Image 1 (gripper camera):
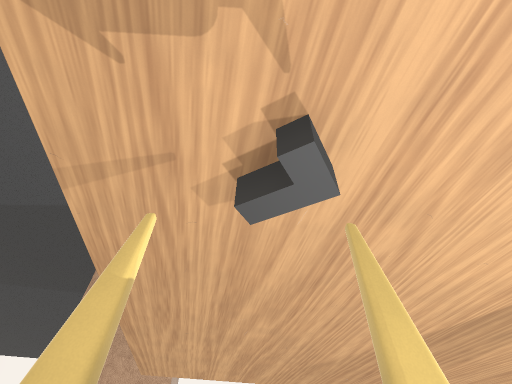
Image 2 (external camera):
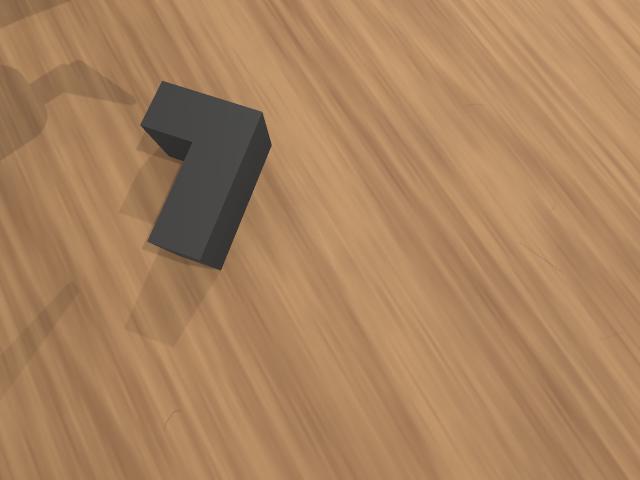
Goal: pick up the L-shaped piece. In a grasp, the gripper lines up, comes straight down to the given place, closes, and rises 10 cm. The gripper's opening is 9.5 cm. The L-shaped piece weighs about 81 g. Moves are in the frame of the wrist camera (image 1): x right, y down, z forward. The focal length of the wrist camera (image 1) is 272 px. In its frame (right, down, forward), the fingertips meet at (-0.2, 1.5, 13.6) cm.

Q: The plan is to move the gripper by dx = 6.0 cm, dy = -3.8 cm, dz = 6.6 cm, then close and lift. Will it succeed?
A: Yes

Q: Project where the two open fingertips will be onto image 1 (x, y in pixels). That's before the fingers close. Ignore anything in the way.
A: (269, 157) and (396, 164)
